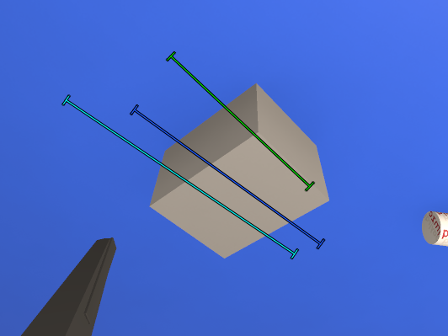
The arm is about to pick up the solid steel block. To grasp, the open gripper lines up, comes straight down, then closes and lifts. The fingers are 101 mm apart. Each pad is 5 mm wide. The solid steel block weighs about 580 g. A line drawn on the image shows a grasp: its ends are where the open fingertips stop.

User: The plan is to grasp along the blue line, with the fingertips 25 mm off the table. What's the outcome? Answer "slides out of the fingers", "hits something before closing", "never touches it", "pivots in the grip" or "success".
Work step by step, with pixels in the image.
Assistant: Open fingertips: (134, 109) and (320, 243)
Way in: clear.
The fingers overlap it by 9 mm from their tips.
Width at the pads: 41 mm
Once gripped, the pads press on it about 5° from head-on.
Weight: about 580 g
Center of mass: (239, 173), 1 mm horizontally from the middle of where it's gripped
The pads can hold that.
Answer: success
